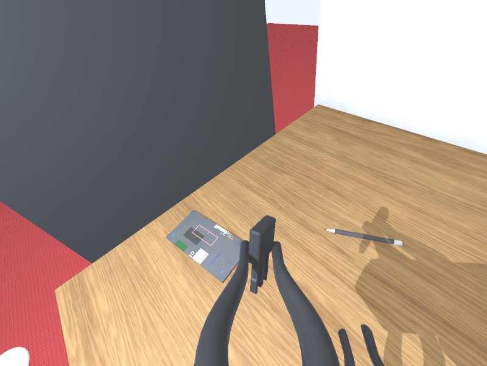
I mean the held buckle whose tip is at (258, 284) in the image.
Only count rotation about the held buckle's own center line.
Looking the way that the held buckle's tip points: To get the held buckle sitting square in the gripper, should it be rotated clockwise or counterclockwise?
Counterclockwise
